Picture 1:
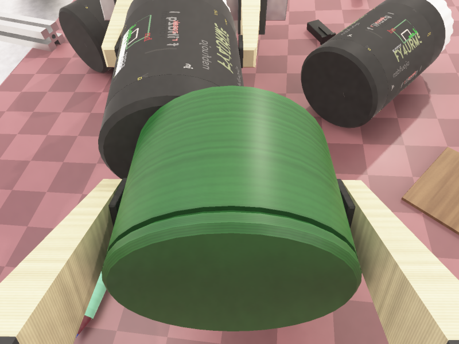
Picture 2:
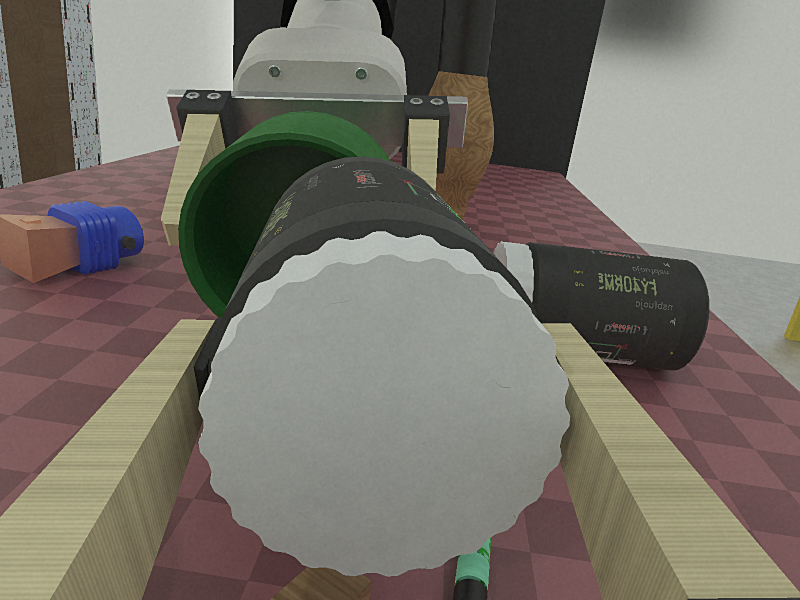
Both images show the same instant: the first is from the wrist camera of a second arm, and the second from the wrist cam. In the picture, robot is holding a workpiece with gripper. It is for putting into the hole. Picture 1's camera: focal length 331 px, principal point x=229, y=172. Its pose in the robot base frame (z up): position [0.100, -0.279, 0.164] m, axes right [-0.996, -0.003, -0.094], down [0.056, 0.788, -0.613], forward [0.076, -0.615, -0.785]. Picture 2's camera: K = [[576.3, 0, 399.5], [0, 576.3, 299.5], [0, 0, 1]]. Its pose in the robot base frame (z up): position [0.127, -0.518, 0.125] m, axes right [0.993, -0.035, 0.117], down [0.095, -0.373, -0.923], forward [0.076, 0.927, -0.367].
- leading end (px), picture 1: x=177, y=158
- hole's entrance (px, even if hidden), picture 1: x=231, y=165
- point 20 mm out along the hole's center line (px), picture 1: x=232, y=128
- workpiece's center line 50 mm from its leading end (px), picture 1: x=180, y=72
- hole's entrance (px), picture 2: x=294, y=249
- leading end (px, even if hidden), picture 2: x=361, y=252
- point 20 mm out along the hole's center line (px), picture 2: x=284, y=275
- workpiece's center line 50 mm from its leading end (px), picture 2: x=371, y=317
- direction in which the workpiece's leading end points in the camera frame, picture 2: [-0.11, -0.35, 0.93]
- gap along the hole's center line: 2.9 mm
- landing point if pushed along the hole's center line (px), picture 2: x=361, y=248
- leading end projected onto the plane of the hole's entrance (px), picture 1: x=176, y=164

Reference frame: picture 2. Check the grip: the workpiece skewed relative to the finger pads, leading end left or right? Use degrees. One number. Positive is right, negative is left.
-4

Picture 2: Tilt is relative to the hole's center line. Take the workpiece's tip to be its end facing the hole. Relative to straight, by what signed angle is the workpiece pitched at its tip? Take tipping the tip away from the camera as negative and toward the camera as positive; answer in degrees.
-6°

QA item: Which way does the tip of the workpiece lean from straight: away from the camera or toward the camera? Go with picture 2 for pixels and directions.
The tip leans 6° away from the camera.

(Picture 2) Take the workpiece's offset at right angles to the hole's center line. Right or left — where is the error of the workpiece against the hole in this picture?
Right

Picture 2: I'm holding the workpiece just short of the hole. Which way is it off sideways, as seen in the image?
Right.

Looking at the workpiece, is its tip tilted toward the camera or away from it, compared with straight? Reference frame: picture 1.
away

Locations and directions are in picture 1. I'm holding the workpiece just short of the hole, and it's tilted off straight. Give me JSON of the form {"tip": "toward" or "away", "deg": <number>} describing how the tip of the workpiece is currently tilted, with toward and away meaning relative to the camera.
{"tip": "away", "deg": 4}

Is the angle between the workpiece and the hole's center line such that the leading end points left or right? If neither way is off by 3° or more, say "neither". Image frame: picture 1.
right
